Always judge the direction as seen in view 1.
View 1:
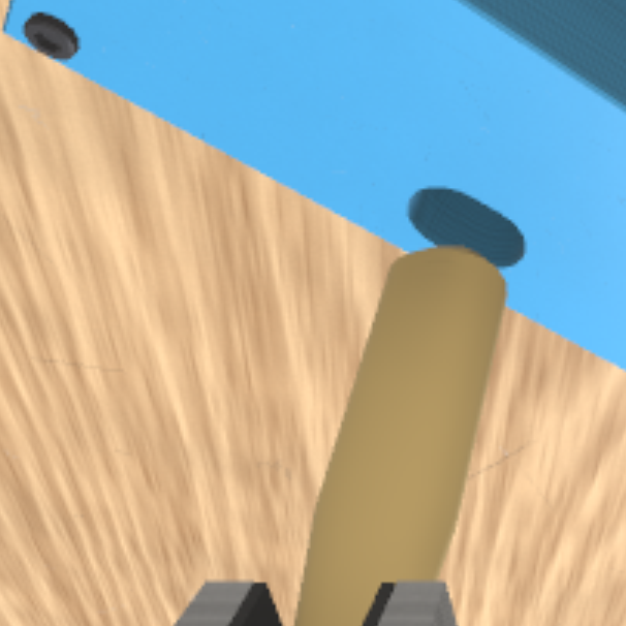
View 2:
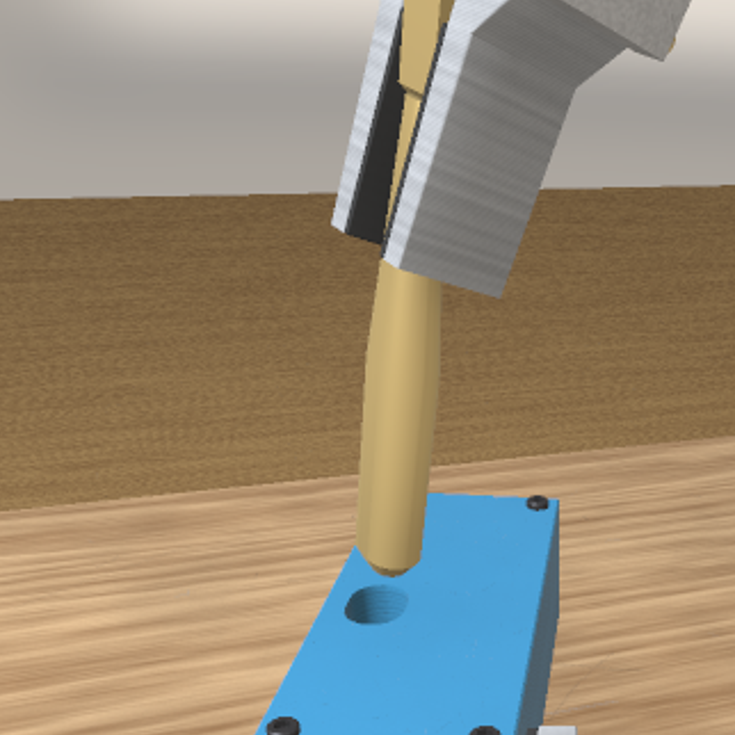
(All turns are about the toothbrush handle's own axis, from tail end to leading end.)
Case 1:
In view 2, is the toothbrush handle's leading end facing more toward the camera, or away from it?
Away
